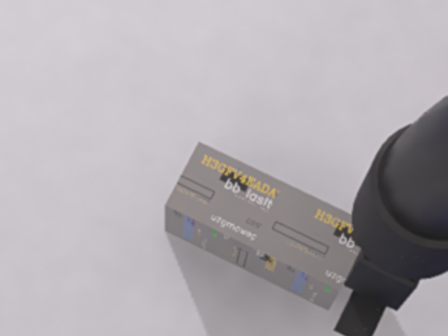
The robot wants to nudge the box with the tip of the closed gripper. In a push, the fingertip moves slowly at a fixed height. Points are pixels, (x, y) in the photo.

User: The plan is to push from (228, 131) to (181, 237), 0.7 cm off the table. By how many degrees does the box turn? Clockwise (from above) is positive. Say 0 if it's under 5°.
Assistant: -43
